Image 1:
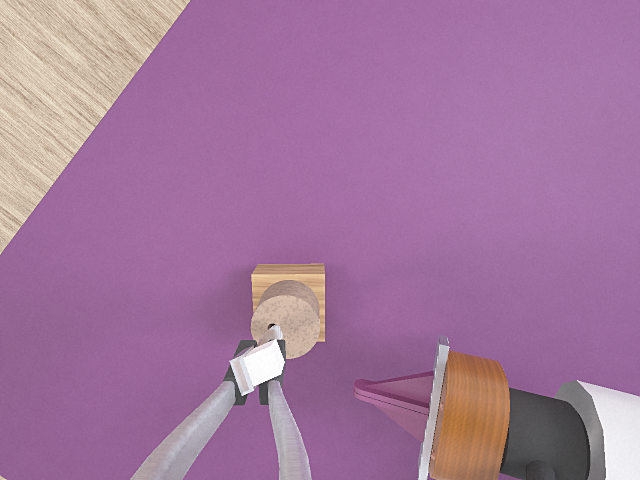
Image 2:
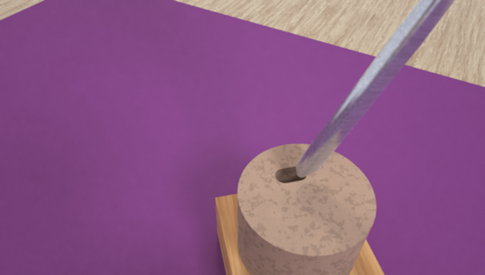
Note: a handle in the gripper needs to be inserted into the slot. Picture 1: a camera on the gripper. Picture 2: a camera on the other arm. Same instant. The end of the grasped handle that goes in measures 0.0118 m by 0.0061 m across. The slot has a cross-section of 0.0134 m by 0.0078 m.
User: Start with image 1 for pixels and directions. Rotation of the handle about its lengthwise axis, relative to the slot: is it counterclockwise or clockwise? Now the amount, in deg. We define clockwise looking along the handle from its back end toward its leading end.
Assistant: counterclockwise, 22°
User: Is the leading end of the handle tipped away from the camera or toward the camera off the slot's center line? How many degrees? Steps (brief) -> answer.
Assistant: If it were straight, the handle would be seen about 28° from end-on
It's seen about 6° from end-on
Its back end leans 28 - 6 = 22° toward the camera, so its leading end points away from the camera
Answer: away, 22°
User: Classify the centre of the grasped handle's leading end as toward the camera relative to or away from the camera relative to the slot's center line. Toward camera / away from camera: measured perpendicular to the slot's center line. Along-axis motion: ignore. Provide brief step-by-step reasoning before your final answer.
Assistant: Image 1: leading end at [277, 331], slot at [272, 331]
Image 2: leading end at [302, 172], slot at [291, 174]
Let g be the gap along the axis, d the offset away from image 1's camera, and s the offset to the right in image 1
s ≈ 3.9 mm
In image 1 it looks -0.5 mm out along the axis: 0.48 g + 0.88 d - 0.01 s = -0.5
In image 2 it looks 1.4 mm out along the axis: 0.65 g - 0.14 d - 0.75 s = 1.4
Solving: g = 5.9 mm, d = -3.7 mm
Answer: toward
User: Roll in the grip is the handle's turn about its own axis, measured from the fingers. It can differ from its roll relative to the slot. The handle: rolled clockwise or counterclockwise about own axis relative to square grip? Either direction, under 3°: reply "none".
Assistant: counterclockwise
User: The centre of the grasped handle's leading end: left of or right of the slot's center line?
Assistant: right
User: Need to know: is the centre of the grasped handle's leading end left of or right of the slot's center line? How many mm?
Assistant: right, 3.9 mm
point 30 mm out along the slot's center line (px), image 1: [267, 352]
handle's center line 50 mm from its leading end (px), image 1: [271, 339]
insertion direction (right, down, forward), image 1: [-0.01, -0.20, 0.98]
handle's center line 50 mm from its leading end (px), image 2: [382, 71]
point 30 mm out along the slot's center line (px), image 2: [299, 120]
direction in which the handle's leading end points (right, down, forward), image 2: [-0.39, 0.69, 0.61]
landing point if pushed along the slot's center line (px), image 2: [300, 182]
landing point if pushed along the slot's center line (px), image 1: [278, 328]
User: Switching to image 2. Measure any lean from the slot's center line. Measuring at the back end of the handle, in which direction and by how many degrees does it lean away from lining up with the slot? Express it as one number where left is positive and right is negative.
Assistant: -21°
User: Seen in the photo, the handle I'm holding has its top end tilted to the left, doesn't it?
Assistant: No
